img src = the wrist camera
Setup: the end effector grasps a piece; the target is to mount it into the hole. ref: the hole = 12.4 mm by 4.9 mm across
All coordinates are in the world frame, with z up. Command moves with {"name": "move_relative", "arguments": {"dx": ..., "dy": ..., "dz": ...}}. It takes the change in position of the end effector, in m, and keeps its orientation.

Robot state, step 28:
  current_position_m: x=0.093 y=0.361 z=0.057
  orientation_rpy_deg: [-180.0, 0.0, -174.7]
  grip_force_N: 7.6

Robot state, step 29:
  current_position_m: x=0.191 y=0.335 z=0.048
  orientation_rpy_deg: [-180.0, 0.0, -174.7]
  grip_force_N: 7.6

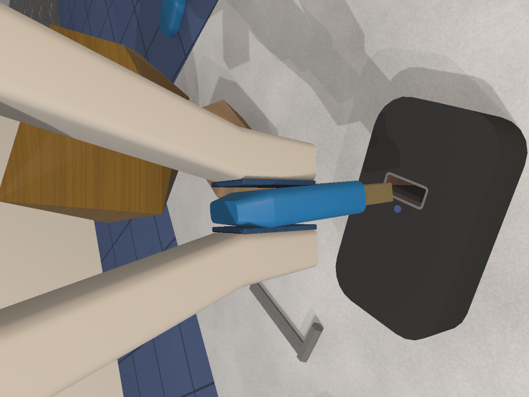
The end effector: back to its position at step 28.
{"name": "move_relative", "arguments": {"dx": -0.098, "dy": 0.026, "dz": 0.009}}
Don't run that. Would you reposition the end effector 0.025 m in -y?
{"name": "move_relative", "arguments": {"dx": 0.000, "dy": -0.025, "dz": 0.000}}
